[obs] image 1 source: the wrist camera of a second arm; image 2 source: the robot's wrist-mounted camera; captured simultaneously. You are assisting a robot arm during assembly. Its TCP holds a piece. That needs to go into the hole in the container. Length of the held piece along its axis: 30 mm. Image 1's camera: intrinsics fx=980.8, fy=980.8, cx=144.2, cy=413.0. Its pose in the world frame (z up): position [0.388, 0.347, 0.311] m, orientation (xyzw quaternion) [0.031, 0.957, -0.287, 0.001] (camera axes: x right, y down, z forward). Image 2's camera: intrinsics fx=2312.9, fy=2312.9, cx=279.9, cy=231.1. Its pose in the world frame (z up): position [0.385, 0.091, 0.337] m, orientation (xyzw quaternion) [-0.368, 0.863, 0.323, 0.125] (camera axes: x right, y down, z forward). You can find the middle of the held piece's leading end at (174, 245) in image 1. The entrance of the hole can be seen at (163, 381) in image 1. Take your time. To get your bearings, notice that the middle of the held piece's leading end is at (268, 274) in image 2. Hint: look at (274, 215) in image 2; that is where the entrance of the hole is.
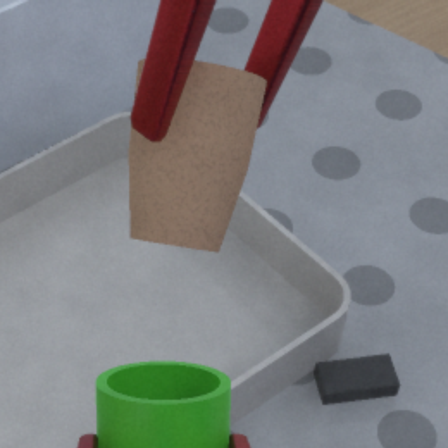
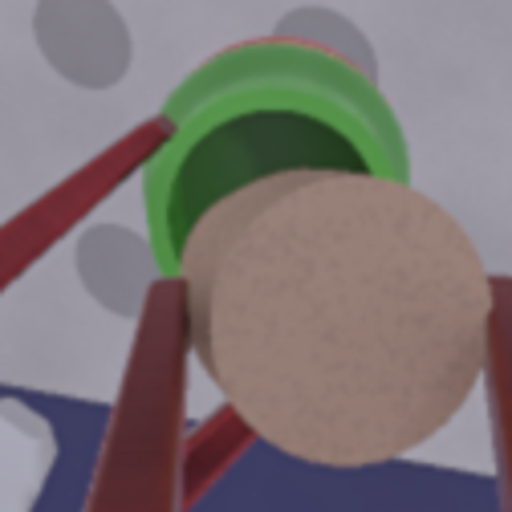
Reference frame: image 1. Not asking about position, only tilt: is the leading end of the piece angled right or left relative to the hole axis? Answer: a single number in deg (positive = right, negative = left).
-9

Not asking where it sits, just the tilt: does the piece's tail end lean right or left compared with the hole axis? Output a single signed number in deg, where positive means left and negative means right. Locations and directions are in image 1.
-9

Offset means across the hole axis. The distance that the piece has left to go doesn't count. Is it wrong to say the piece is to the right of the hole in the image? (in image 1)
No

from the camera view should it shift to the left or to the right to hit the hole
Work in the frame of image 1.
to the left

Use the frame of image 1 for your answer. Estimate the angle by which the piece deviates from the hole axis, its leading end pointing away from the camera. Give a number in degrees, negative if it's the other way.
-10

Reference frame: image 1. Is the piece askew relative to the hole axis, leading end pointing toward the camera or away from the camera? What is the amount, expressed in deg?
10° toward

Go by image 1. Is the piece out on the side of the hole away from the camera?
No

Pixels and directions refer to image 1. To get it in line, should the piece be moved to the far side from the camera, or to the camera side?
To the far side from the camera, 2 mm.
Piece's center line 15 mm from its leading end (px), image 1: (188, 159)
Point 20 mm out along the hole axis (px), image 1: (164, 276)
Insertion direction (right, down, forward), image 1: [0.00, 0.94, 0.35]
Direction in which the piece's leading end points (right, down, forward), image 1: [-0.16, 0.97, 0.18]
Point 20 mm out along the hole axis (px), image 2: (272, 237)
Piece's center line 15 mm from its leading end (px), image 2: (308, 296)
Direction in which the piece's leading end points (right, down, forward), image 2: [-0.22, -0.10, 0.97]
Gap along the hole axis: 26 mm
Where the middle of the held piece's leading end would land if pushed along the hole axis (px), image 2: (270, 242)
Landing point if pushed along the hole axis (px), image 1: (173, 384)
